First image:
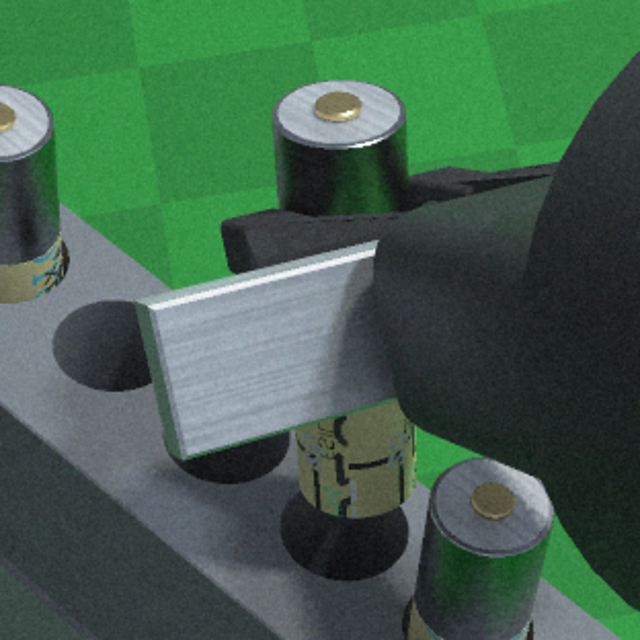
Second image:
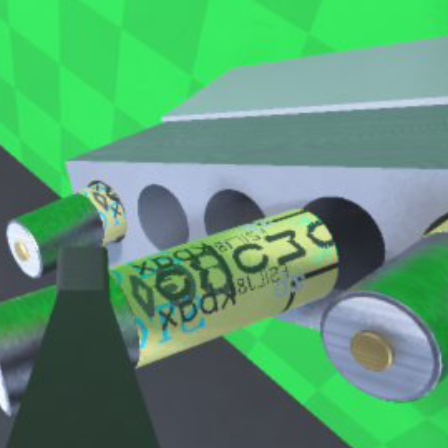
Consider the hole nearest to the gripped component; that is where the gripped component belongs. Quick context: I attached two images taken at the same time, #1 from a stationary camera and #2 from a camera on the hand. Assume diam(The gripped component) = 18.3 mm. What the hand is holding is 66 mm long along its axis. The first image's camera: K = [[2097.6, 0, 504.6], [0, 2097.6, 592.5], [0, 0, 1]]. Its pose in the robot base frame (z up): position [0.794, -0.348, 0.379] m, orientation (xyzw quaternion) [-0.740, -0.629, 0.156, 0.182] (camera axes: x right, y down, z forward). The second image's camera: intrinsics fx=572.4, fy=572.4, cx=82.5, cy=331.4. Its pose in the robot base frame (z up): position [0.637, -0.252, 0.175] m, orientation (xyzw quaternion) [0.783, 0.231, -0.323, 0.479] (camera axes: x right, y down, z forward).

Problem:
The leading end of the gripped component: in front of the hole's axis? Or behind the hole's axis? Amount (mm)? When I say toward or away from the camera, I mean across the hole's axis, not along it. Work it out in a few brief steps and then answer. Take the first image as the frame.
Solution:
The first image: tip at (358, 481), hole at (344, 528)
The second image: tip at (304, 254), hole at (336, 244)
Let g be the gap along the axis, d the offset away from the first image's camera, and s the offset to the right in the first image
s ≈ 1.3 mm
In the first image it looks 7.6 mm out along the axis: 0.61 g + 0.79 d = 7.6
In the second image it looks -1.7 mm across the axis (down is positive): -1.0 d - 0.04 s = -1.7
Solving: g = 10.3 mm, d = 1.6 mm
Final answer: 1.6 mm behind

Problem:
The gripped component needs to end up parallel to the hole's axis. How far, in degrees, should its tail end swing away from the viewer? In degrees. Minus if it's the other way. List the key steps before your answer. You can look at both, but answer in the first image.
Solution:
If it were straight, the gripped component would be seen about 39° from end-on
It's seen about 50° from end-on
Its tail end leans 50 - 39 = 11° away from the viewer, so its tip points toward the viewer
Final answer: -11

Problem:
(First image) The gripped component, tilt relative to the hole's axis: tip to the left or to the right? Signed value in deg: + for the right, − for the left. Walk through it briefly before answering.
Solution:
Tip at (358, 481)
50 mm back along its center line: (343, 206)
If it were straight, that would be at (383, 253)
The difference has a component of 45.2 px to the left
At about 7.24 px/mm, that's 45.2 / 7.24 = 6.2 mm
Its tail end leans asin(6.2 / 50) = 7° that way, so its tip points to the right
Final answer: 7
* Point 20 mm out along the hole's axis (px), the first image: (353, 448)
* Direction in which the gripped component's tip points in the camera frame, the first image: [-0.01, 0.74, 0.68]
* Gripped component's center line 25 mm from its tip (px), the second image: (195, 292)
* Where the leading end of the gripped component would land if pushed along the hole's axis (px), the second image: (335, 235)
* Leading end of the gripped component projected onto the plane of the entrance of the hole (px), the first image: (353, 521)
